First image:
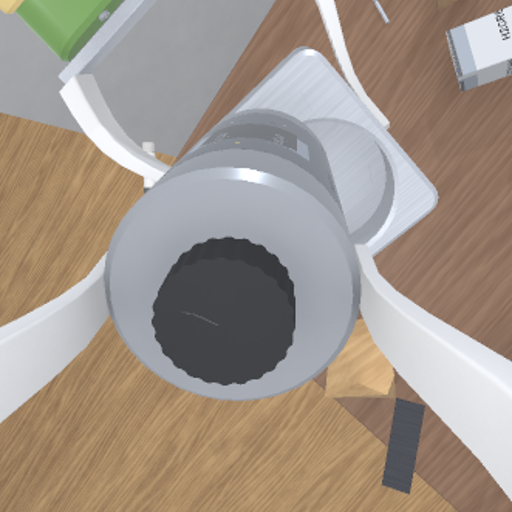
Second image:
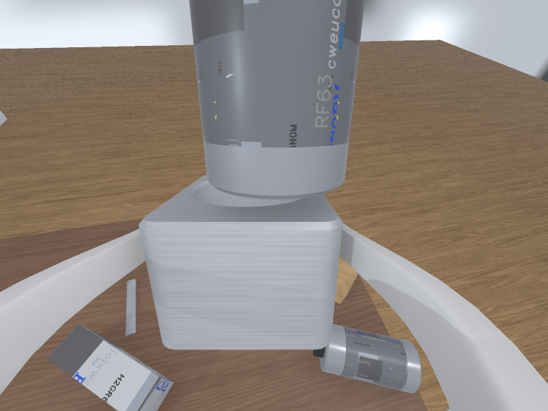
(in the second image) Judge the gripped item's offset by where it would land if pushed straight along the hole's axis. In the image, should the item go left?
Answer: Yes

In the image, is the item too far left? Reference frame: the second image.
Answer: No

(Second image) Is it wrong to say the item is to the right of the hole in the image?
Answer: No

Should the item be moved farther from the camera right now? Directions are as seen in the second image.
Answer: Yes

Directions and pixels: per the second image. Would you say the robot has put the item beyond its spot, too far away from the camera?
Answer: No

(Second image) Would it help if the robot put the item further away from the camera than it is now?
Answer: Yes

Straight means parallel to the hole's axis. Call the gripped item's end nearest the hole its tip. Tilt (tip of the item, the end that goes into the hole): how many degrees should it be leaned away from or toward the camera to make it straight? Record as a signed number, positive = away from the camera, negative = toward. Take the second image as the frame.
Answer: -2°
